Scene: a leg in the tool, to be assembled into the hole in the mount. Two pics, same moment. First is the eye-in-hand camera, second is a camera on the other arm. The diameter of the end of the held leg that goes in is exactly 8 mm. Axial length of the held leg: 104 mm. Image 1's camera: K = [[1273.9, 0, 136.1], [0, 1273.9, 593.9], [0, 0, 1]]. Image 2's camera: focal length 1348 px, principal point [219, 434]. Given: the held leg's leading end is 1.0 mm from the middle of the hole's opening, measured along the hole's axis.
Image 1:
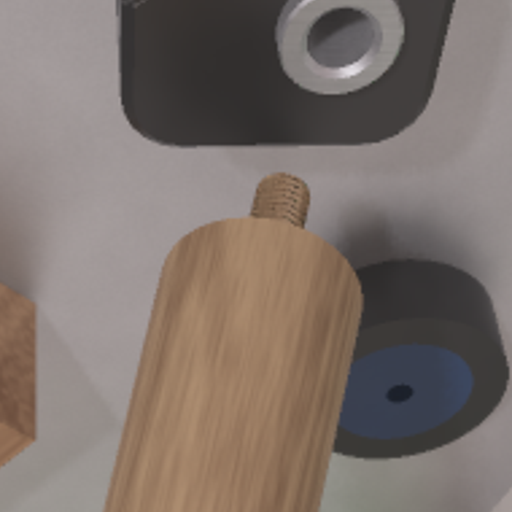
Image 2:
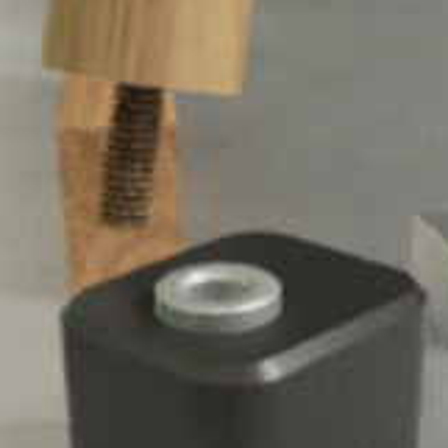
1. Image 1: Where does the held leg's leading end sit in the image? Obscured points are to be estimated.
[283, 193]

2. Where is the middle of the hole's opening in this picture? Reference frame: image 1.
[341, 43]

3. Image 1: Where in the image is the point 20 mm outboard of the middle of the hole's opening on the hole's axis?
[361, 149]

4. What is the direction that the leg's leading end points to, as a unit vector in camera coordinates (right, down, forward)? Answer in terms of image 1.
[0.21, -0.84, 0.49]

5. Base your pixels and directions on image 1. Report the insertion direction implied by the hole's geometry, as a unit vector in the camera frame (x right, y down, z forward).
[-0.04, -0.85, 0.52]

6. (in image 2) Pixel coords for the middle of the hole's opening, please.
[217, 285]

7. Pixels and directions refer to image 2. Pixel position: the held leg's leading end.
[123, 226]

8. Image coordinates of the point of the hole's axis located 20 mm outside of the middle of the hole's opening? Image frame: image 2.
[214, 128]

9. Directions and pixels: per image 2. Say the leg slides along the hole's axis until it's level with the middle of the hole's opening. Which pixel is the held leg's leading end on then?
[124, 233]

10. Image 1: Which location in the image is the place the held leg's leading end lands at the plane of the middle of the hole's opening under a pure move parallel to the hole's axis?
[282, 188]

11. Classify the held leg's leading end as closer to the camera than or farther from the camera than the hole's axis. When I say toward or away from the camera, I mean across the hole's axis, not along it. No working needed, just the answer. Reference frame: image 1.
farther

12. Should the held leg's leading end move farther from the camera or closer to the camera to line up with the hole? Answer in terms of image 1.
closer

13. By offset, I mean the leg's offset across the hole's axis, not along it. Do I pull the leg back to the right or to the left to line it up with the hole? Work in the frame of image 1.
right

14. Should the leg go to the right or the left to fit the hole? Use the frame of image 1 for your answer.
It should go to the right.

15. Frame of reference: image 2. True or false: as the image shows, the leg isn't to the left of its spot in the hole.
False

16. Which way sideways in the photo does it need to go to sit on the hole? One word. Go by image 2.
right
